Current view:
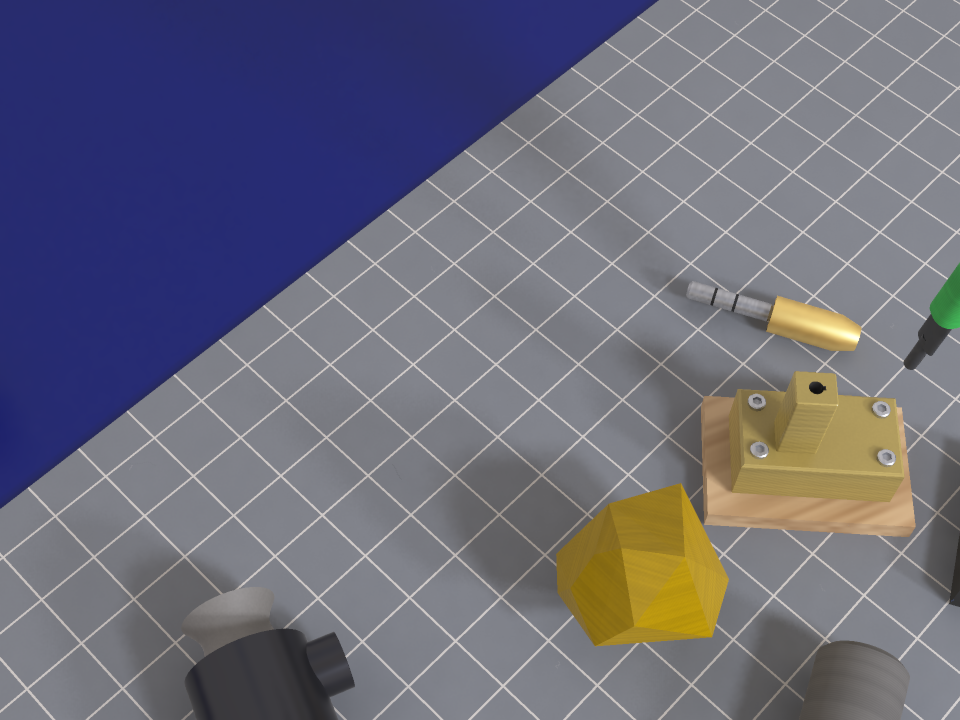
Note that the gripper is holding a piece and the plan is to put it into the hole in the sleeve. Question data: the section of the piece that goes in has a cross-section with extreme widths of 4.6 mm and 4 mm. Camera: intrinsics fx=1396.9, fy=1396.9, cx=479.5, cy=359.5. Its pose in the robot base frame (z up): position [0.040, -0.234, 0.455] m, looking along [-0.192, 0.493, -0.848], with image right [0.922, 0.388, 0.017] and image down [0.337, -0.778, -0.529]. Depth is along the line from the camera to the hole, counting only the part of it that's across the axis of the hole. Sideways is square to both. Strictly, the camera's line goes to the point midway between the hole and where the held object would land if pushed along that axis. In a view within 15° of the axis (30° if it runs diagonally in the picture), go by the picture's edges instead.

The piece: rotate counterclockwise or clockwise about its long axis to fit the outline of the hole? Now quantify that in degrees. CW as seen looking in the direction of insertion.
Clockwise, 15°
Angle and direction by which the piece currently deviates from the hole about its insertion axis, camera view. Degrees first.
15° counterclockwise
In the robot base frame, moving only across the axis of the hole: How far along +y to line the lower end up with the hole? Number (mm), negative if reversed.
-14.1
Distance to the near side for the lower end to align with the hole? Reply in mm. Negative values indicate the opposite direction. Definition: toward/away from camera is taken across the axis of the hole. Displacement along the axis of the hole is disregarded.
16.5
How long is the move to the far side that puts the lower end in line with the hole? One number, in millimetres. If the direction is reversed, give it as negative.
-16.5
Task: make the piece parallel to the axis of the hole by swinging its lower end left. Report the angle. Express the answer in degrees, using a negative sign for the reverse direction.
-5
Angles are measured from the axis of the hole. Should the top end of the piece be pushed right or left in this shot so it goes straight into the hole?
Left.
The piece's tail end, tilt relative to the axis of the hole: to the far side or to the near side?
Far side
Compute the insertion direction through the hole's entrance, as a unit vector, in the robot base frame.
[0.00, 0.00, -1.00]
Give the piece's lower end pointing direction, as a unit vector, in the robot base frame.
[-0.10, -0.04, -0.99]
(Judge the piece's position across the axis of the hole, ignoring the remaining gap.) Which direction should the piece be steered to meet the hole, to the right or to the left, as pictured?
It should be steered to the left.
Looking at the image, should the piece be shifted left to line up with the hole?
Yes
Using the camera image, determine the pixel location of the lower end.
(909, 364)
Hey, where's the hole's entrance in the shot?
(816, 387)
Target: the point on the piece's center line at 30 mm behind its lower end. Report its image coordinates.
(952, 306)
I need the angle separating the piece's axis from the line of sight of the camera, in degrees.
40°
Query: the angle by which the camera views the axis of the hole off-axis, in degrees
34°
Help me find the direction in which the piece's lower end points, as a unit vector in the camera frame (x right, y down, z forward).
[-0.12, 0.53, 0.84]
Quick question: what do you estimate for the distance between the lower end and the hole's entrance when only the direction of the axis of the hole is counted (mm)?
6.6 mm
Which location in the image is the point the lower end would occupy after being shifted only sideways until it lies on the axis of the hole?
(821, 376)
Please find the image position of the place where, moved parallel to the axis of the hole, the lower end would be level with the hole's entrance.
(903, 376)
